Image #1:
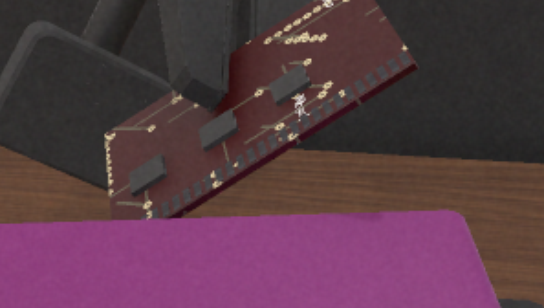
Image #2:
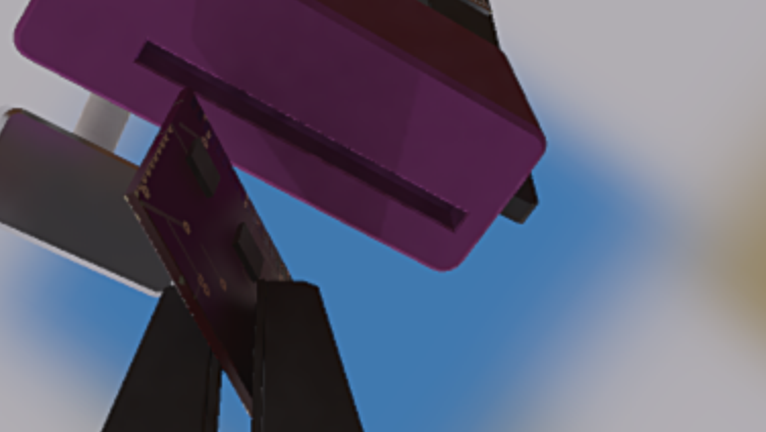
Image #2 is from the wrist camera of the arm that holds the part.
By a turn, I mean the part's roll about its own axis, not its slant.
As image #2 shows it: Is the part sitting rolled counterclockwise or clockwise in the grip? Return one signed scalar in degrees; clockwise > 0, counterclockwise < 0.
-26
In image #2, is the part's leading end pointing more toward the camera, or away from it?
away
